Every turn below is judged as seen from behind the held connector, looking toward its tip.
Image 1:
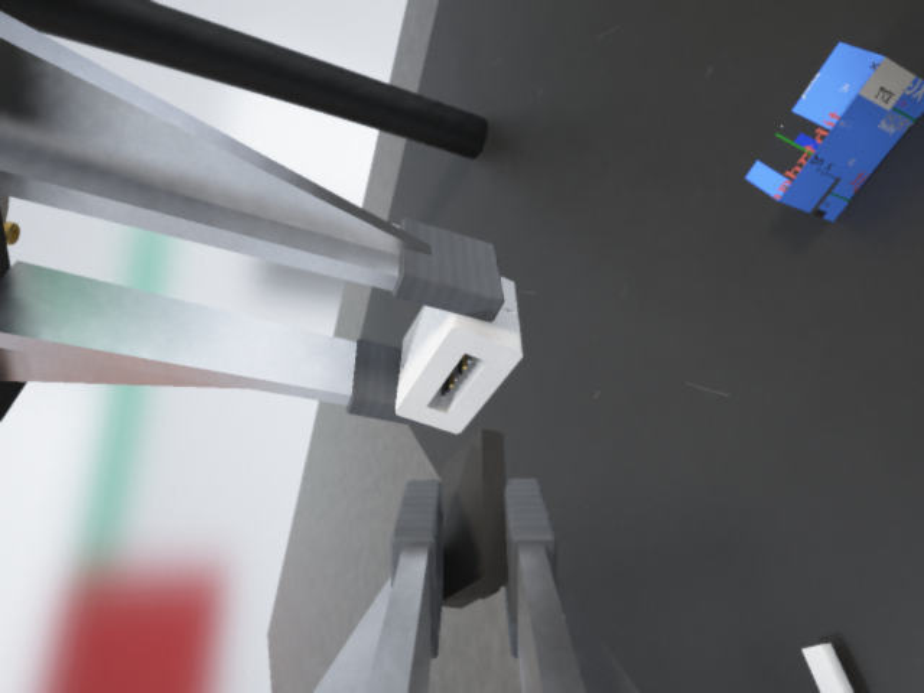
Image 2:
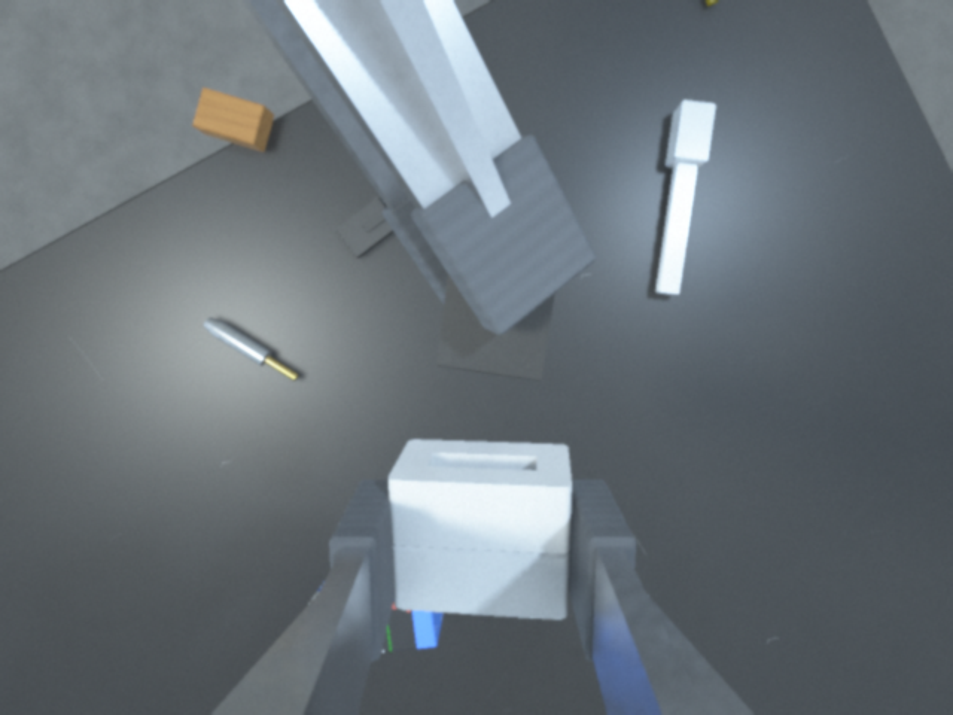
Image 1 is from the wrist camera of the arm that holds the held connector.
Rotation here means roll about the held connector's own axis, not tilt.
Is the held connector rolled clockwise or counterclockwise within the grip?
Clockwise
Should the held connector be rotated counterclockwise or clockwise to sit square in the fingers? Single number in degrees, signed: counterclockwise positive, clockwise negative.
+27
